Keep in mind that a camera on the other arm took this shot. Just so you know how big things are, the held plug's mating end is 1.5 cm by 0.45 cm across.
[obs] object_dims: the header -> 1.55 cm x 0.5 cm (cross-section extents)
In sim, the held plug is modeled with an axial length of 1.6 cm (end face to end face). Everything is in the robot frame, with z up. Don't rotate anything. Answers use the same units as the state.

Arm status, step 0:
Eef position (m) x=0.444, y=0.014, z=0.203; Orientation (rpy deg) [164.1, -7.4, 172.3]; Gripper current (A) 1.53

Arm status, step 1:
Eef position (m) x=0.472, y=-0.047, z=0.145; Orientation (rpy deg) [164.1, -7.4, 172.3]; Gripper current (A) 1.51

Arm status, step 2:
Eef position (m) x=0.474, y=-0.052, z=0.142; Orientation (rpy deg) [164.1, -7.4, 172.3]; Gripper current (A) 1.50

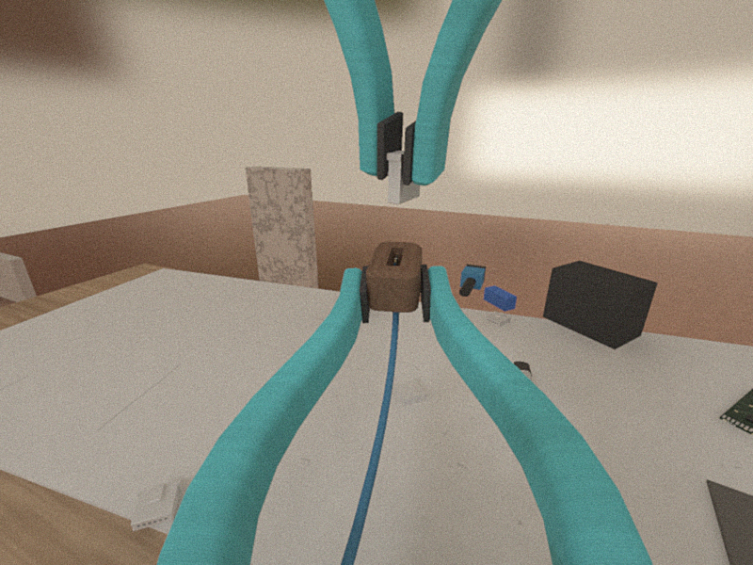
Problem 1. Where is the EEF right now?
x=0.474, y=-0.052, z=0.142
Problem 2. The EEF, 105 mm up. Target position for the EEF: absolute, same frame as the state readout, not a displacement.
x=0.474, y=-0.052, z=0.247
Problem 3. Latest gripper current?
1.50 A
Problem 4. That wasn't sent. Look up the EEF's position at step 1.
x=0.472, y=-0.047, z=0.145
